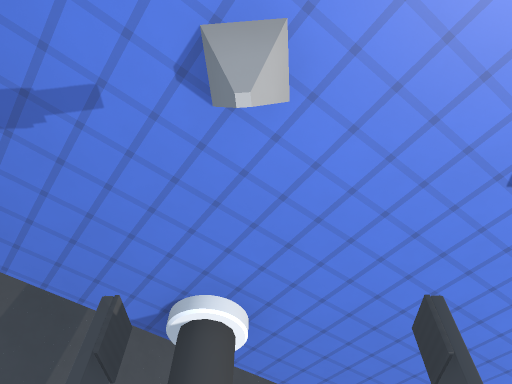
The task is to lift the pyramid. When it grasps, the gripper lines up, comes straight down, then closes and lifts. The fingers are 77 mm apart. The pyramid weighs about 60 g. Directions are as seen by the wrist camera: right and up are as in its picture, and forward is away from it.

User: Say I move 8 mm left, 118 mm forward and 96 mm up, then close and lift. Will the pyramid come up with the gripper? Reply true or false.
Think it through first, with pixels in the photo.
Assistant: Open fingertips: (183, 82) and (315, 79)
Their height above the table: 36 mm
Way in: clear.
The fingers overlap it by 21 mm from their tips.
Width at the pads: 25 mm
Once gripped, the pads press on it about 20° from head-on.
Weight: about 60 g
Center of mass: (246, 74), 3 mm horizontally from the middle of where it's gripped
The pads can hold that.
Answer: true

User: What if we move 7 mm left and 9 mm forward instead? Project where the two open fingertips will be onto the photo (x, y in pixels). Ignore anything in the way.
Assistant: (113, 301) and (377, 300)

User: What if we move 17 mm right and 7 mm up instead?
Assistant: (188, 284) and (480, 283)

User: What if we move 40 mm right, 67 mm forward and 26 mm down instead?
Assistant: (266, 320) and (441, 321)

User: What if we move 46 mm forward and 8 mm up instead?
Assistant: (166, 253) and (364, 252)
